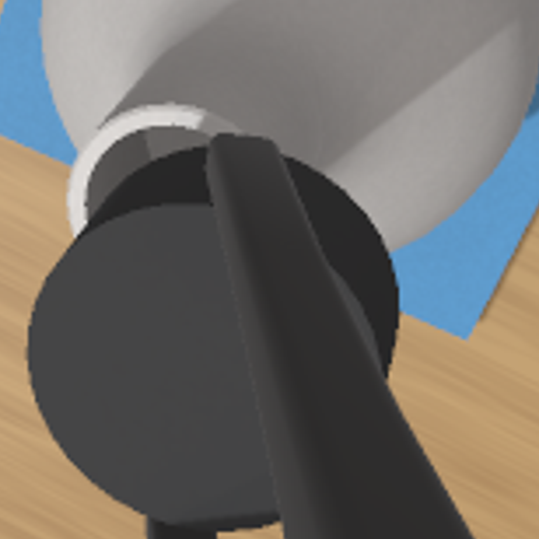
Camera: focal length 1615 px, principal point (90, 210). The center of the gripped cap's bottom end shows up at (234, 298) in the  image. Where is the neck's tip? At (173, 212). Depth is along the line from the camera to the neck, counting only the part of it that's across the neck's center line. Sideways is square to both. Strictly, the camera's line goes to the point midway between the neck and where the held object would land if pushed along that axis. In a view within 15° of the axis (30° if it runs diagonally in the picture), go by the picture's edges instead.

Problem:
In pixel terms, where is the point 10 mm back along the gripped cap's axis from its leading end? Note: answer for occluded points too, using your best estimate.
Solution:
(204, 362)
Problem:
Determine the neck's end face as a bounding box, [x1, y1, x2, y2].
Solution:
[66, 105, 284, 314]
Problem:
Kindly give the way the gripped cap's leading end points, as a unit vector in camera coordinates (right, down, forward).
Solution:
[0.27, -0.35, 0.90]
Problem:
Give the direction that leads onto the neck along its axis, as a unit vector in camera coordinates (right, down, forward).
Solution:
[0.27, -0.36, 0.89]
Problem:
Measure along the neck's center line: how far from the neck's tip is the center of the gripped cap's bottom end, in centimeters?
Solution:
1.13 cm
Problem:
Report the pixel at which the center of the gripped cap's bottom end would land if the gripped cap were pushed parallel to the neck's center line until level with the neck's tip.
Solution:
(263, 235)
